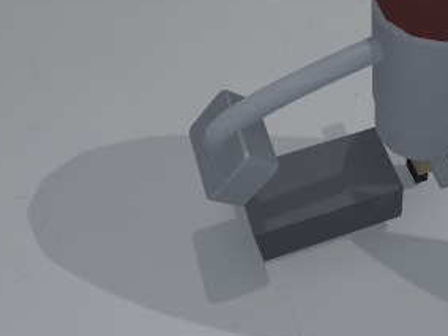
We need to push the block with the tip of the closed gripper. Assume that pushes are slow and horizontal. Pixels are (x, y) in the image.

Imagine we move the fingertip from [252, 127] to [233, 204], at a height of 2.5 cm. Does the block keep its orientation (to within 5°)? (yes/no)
no
